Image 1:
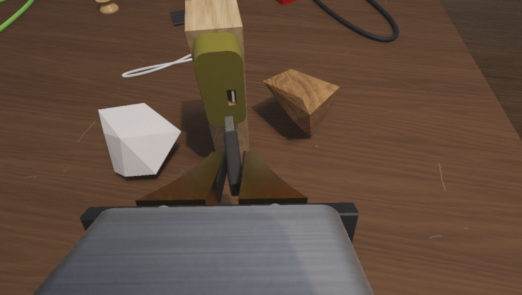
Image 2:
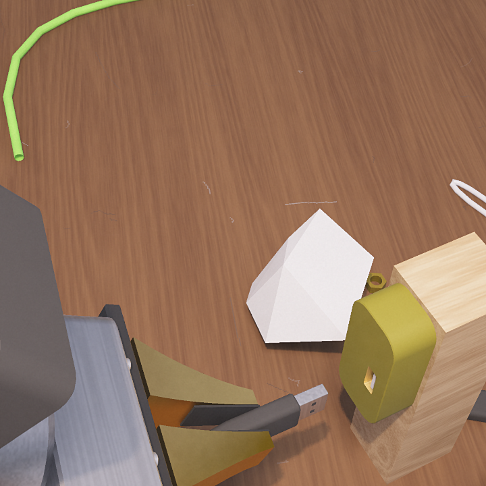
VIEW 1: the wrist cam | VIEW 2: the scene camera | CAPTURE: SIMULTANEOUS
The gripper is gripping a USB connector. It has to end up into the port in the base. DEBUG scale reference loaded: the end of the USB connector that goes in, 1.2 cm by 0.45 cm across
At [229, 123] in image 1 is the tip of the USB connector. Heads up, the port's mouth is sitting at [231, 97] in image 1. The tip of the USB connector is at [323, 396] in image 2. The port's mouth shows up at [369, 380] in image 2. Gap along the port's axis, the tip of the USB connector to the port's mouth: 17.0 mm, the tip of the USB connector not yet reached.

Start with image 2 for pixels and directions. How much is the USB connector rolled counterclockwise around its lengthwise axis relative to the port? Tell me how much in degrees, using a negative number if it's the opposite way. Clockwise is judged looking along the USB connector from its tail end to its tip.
0
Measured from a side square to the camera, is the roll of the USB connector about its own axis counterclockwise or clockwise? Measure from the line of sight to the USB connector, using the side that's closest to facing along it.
counterclockwise
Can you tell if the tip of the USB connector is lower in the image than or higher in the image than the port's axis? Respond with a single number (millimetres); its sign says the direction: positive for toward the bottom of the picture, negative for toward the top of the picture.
-1.6
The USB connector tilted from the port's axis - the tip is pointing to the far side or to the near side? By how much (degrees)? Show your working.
If it were straight, the USB connector would be seen about 71° from end-on
It's seen about 70° from end-on
Its tail end leans 71 - 70 = 1° to the near side, so its tip points to the far side
So: far side, 1°
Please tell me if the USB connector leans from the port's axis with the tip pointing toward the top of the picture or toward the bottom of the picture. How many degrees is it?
down, 1°
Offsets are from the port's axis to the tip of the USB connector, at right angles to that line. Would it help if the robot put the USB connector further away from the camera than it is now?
No
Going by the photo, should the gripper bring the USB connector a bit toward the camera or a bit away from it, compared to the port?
A bit toward the camera, 5.0 mm.
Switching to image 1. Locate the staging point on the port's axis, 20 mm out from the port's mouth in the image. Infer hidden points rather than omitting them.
[235, 121]
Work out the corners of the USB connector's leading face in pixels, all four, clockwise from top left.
[224, 116], [232, 115], [234, 129], [226, 130]
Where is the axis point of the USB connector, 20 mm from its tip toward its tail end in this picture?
[232, 150]
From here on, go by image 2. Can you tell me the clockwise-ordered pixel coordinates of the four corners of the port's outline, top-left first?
[368, 365], [376, 377], [371, 394], [363, 383]
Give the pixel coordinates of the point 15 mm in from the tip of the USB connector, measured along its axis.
[287, 412]
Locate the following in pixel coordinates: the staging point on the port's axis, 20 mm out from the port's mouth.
[322, 402]
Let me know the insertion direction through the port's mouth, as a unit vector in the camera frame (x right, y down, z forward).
[0.89, -0.34, 0.30]
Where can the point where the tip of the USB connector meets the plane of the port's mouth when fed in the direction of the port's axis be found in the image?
[363, 378]
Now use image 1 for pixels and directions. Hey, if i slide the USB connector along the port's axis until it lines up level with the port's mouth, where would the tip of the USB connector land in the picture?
[226, 102]
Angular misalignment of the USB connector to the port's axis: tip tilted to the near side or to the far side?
far side
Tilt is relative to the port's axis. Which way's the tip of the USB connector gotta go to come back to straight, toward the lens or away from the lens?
Toward
